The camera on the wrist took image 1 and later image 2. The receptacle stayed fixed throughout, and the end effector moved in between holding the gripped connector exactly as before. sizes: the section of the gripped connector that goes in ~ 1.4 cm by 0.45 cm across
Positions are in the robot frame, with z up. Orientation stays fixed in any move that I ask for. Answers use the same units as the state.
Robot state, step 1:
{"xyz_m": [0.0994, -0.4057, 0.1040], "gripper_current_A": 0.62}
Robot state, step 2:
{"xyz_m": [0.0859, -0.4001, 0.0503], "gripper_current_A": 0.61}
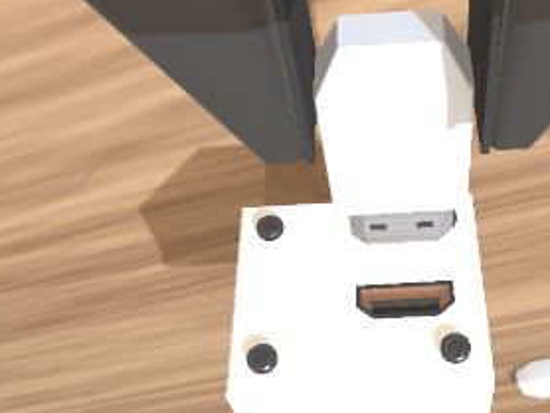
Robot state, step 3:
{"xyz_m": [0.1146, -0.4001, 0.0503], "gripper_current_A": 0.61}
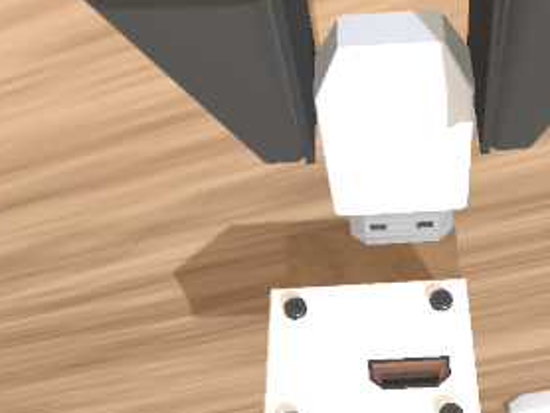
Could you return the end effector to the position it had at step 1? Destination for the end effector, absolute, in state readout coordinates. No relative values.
[0.0994, -0.4057, 0.1040]

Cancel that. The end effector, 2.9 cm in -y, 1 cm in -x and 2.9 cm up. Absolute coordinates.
[0.1046, -0.4291, 0.0793]
